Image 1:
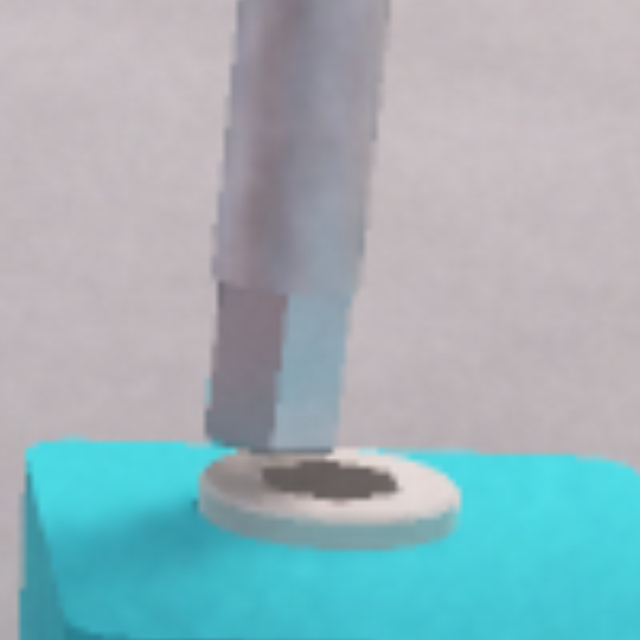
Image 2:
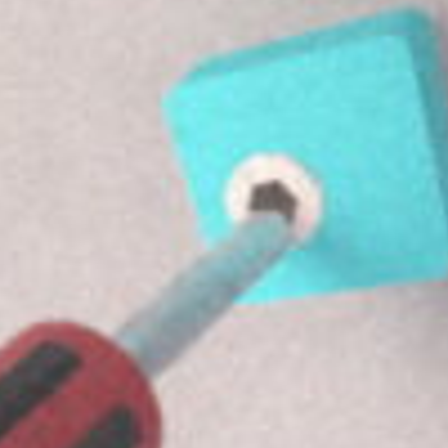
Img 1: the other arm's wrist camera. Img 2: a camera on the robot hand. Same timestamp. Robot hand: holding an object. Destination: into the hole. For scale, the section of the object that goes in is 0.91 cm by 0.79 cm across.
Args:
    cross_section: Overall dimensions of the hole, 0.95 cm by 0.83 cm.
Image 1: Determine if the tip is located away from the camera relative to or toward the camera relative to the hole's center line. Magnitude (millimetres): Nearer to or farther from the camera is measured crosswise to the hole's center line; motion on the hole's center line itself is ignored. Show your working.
Image 1: tip at (268, 445), hole at (329, 480)
Image 2: tip at (269, 232), hole at (272, 205)
Let g be the gap along the axis, d the offset away from image 1's camera, and s the offset to the right in image 1
s ≈ -3.9 mm
In image 1 it looks 1.9 mm out along the axis: 0.96 g + 0.27 d = 1.9
In image 2 it looks 2.3 mm across the axis (right is positive): -0.73 d - 0.68 s = 2.3
Solving: g = 1.8 mm, d = 0.5 mm
Final answer: away, 0.5 mm
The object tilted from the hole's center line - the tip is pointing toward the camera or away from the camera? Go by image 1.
toward
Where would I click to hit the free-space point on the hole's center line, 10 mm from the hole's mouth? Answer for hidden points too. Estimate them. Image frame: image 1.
(339, 321)
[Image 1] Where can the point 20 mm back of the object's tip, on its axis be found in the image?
(302, 118)
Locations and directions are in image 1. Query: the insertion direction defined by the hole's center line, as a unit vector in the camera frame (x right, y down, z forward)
[-0.09, 0.92, 0.39]
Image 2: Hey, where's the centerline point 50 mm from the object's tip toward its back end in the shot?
(120, 369)
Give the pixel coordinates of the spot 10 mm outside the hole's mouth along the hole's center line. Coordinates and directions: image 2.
(253, 231)
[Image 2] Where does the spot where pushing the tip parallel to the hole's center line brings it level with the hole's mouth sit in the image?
(273, 227)
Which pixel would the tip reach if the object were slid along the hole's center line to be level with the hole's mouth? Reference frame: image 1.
(267, 474)
